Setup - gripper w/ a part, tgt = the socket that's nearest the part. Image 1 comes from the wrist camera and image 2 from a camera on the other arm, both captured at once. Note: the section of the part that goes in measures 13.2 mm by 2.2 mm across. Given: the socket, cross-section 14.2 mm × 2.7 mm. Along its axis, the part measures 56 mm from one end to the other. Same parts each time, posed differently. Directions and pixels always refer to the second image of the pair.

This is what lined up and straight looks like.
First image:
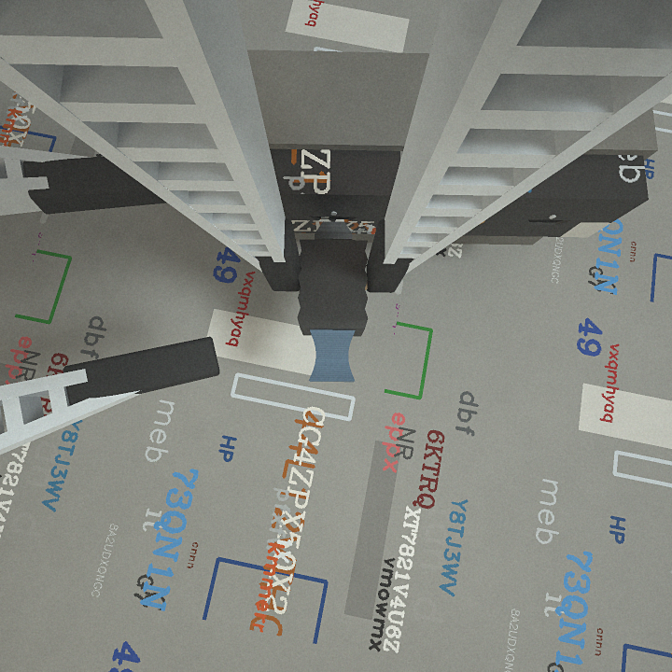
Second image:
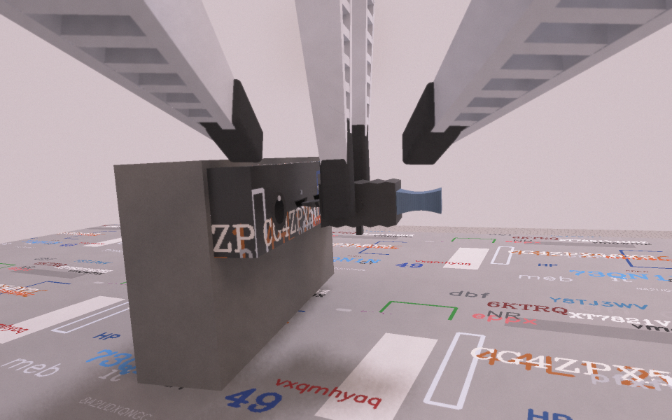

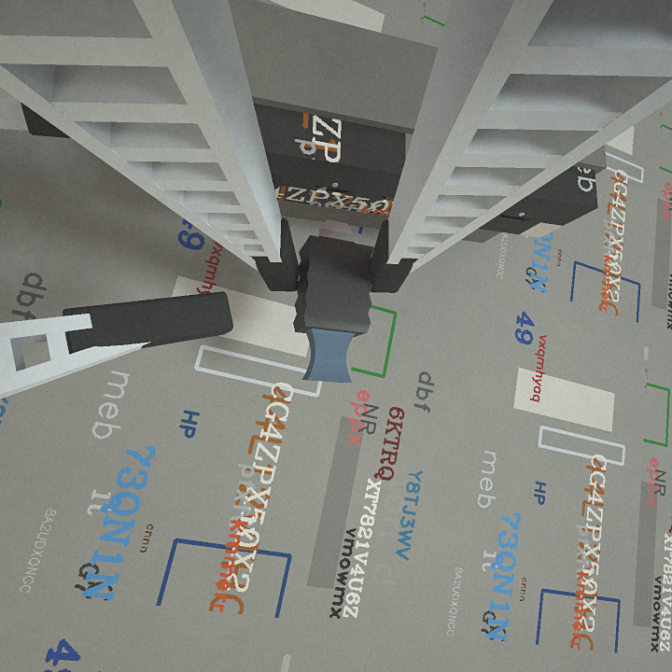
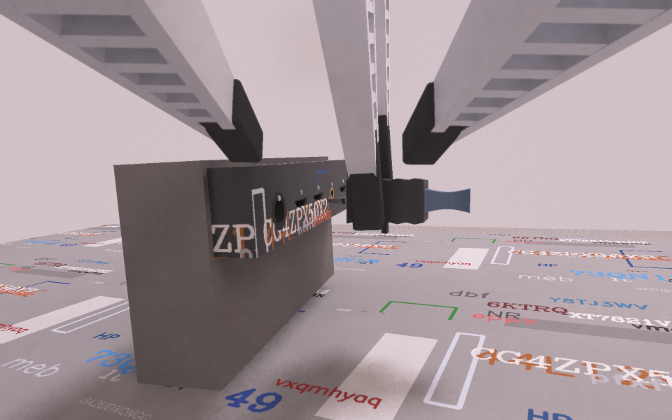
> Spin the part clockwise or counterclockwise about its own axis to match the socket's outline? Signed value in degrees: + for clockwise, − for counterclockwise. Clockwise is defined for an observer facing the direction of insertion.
-4

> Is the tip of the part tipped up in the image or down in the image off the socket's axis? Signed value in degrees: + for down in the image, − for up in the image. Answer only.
-1

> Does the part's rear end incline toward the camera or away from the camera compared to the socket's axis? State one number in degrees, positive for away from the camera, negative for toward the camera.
-2

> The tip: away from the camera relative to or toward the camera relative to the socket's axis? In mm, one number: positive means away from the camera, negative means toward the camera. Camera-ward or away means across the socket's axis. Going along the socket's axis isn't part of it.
2.1
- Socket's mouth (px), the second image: (301, 203)
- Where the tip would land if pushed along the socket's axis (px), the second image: (303, 201)

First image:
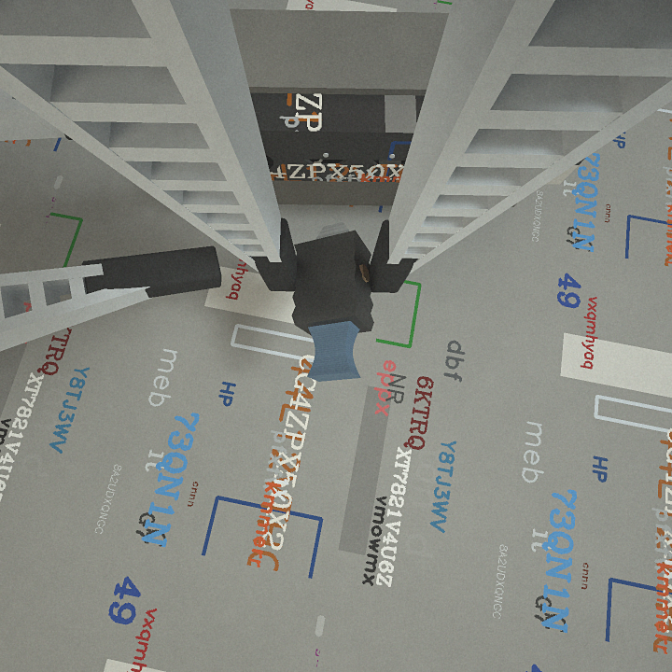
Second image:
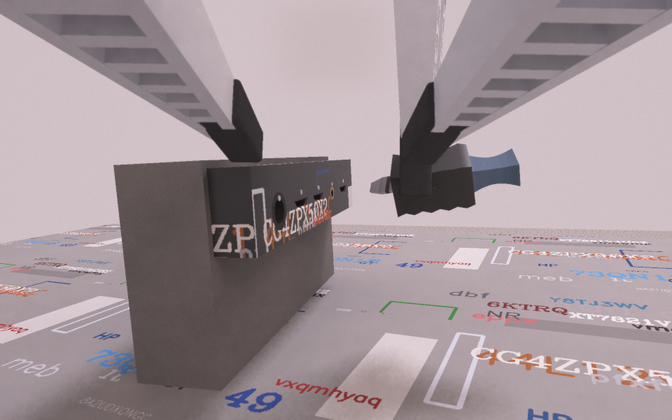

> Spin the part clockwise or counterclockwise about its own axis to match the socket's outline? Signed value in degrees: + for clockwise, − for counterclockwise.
24

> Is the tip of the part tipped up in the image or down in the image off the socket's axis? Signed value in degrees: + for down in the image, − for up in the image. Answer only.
7

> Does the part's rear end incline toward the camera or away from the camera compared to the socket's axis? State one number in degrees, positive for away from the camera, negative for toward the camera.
0

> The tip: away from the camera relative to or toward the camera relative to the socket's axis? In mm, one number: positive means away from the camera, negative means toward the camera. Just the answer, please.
2.7
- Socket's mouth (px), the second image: (301, 203)
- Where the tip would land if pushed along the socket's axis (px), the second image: (303, 190)
